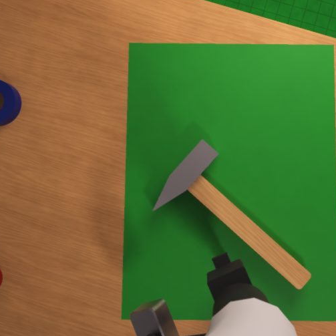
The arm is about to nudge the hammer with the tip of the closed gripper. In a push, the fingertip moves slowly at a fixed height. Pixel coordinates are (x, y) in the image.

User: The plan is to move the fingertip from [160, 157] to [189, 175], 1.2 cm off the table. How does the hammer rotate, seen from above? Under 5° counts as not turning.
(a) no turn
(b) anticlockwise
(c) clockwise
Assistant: a
